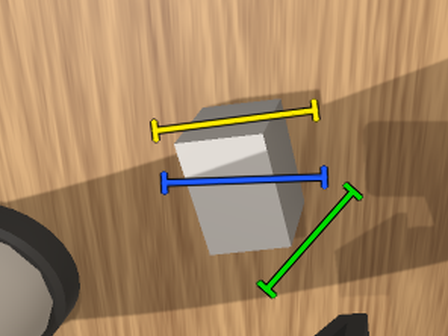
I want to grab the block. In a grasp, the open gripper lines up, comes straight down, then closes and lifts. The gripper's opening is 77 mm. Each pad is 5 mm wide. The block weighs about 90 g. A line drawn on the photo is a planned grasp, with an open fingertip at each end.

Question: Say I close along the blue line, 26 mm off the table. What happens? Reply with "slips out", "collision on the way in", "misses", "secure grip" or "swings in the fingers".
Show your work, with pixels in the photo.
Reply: Open fingertips: (164, 182) and (324, 177)
Way in: clear.
The fingers overlap it by 17 mm from their tips.
Width at the pads: 40 mm
Once gripped, the pads press on it about 5° from head-on.
Weight: about 90 g
Center of mass: (245, 175), 2 mm horizontally from the middle of where it's gripped
The pads can hold that.
Answer: secure grip
